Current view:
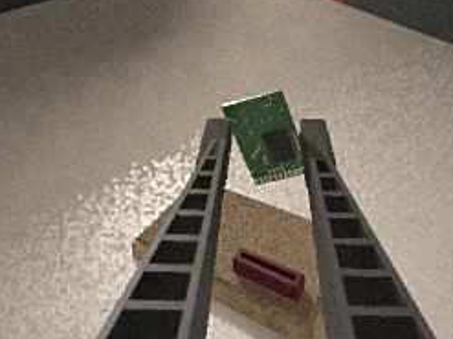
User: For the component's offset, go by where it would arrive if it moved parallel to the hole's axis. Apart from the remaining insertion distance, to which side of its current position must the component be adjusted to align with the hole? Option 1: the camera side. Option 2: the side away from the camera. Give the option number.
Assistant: 1
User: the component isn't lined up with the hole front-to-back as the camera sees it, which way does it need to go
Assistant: forward, toward the camera
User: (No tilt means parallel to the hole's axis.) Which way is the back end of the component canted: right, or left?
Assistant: It's canted left.
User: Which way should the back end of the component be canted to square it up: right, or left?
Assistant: It should be canted right.
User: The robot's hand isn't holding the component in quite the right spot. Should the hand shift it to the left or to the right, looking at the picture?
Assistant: It should shift it to the left.
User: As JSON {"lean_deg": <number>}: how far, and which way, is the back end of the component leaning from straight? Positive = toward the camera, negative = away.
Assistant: {"lean_deg": 7.8}
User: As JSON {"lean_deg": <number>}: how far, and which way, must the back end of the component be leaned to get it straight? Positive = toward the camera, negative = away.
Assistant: {"lean_deg": -7.8}
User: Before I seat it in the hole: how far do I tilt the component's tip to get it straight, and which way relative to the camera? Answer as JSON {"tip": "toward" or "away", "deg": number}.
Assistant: {"tip": "toward", "deg": 7.8}
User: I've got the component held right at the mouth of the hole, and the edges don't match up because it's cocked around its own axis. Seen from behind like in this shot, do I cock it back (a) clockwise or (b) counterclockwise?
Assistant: a
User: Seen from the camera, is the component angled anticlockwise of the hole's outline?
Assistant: Yes
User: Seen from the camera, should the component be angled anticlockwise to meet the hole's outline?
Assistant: No
